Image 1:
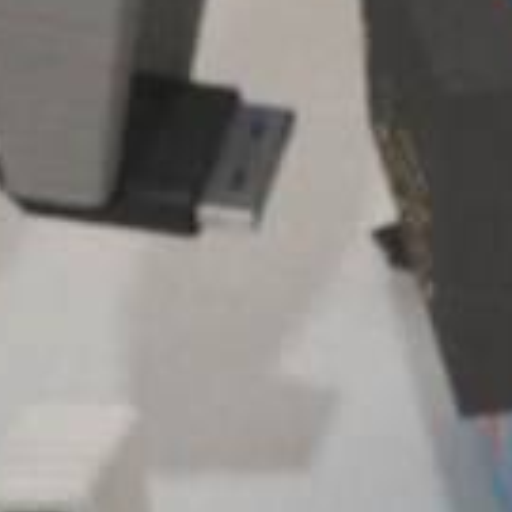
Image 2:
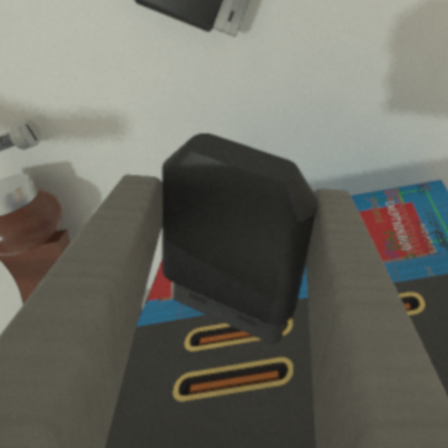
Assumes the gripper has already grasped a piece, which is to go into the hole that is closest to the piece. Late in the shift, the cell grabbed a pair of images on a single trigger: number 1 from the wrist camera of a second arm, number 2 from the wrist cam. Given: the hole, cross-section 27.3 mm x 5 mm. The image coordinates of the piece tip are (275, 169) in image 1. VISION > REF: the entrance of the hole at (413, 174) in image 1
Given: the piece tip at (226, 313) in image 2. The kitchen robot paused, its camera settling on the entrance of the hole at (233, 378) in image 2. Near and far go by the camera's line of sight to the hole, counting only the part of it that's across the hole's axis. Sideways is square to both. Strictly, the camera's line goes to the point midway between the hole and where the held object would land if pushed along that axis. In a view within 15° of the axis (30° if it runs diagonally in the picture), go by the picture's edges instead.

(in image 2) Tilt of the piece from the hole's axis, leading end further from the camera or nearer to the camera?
further

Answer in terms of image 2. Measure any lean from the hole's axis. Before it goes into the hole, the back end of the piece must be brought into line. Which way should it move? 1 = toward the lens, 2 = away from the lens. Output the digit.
2

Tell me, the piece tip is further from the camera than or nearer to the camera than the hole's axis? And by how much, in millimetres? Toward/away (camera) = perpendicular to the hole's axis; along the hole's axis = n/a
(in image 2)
2.8 mm nearer
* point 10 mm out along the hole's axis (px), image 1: (352, 180)
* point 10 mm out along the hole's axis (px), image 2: (223, 349)

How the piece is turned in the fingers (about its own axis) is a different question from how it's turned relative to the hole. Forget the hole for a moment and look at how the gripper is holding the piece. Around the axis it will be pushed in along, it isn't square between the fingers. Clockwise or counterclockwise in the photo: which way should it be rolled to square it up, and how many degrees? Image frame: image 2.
counterclockwise, 24 degrees
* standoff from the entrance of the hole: 21.9 mm
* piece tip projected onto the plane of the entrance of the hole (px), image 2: (248, 382)
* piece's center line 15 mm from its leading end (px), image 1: (184, 156)
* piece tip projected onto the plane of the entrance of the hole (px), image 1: (409, 157)

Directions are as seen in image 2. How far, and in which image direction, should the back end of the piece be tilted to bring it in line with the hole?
14° to the left

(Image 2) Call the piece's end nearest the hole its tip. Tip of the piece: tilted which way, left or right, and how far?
14° to the left
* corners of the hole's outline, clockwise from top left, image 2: (181, 378), (288, 360), (288, 379), (176, 397)

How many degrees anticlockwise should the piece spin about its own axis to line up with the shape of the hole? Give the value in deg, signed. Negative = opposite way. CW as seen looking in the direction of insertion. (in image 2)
+22

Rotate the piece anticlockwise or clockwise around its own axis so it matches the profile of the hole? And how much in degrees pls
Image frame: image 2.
22° anticlockwise

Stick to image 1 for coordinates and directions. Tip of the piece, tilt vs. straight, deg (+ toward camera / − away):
15°
